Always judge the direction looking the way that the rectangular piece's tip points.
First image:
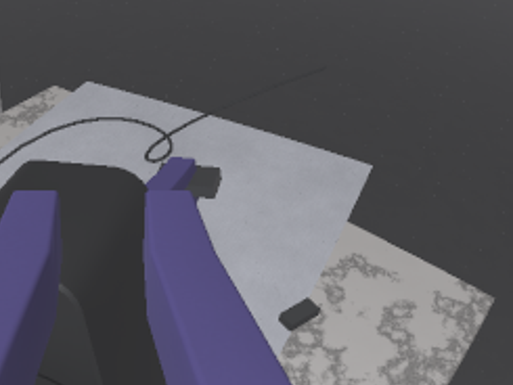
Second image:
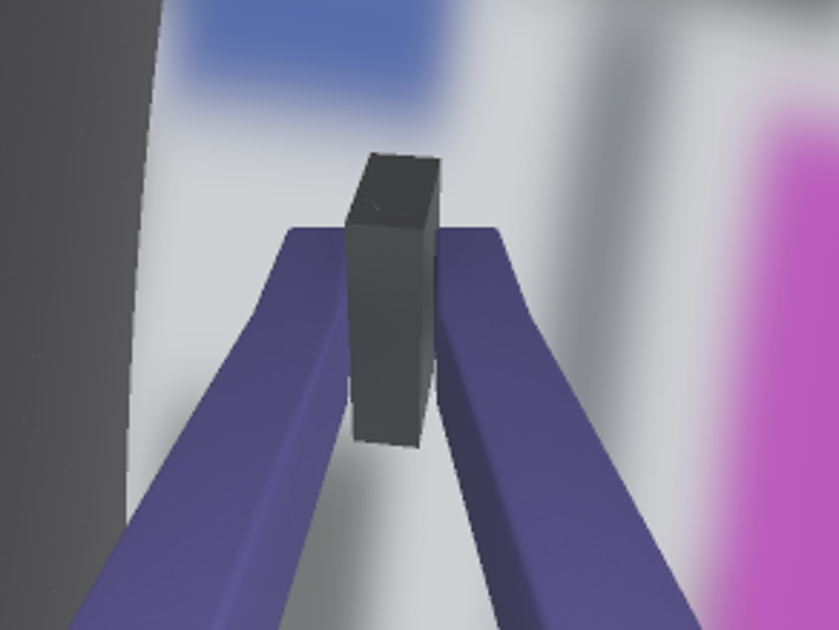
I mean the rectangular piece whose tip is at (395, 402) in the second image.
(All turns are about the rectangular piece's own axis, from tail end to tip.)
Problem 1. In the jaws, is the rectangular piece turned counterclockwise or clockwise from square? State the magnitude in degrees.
clockwise, 8°
